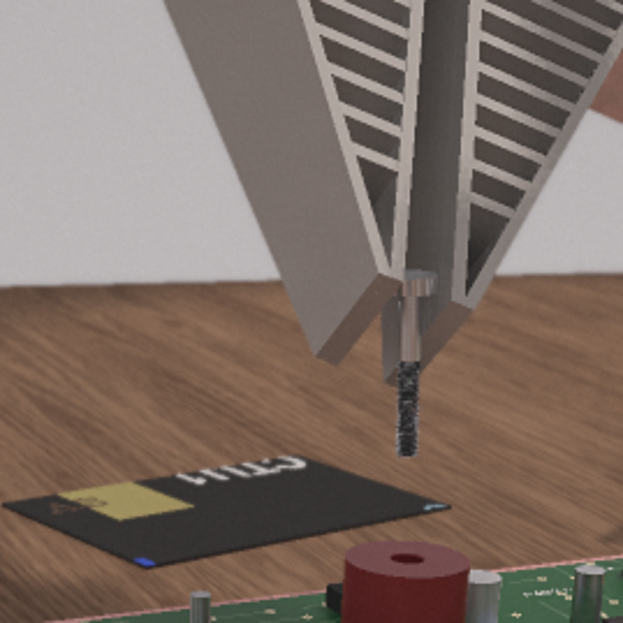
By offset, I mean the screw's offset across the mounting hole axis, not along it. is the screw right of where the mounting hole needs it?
no

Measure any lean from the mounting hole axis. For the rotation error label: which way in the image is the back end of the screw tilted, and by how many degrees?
Left, 3°

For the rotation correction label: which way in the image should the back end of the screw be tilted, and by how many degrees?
Right, 3°

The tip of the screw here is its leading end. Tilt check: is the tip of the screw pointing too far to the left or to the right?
right

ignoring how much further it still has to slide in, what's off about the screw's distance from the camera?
it's too far

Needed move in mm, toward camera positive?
3.5 mm
